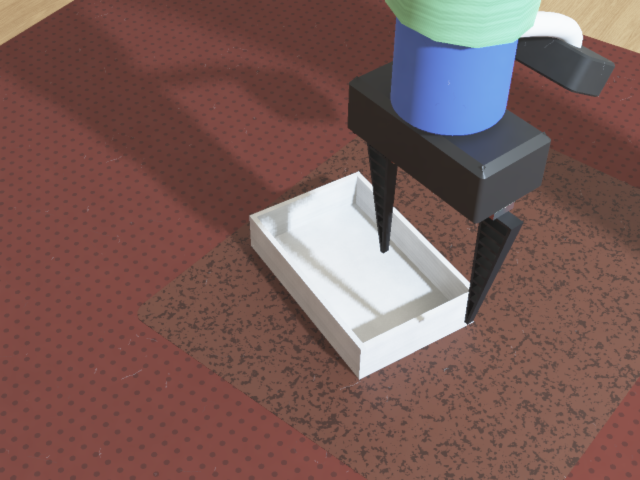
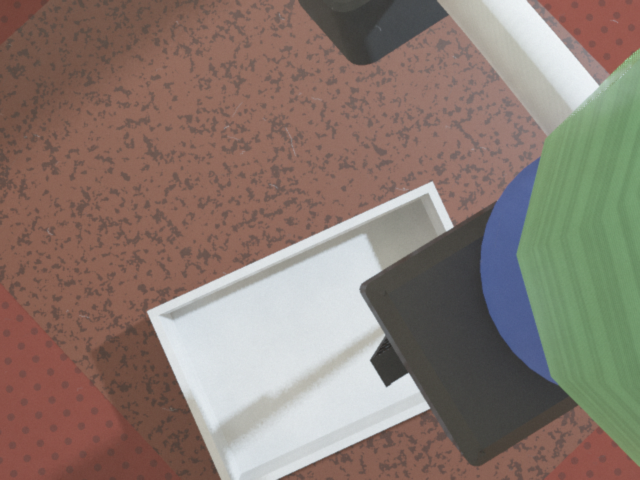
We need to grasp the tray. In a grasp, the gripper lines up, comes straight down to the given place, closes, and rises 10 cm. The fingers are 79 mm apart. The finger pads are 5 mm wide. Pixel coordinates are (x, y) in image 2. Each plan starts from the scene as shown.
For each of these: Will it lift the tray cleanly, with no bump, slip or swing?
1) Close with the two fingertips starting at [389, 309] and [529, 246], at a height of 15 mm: Yes.
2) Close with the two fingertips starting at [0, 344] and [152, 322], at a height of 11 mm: No.
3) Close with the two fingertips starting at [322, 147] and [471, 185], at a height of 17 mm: No.
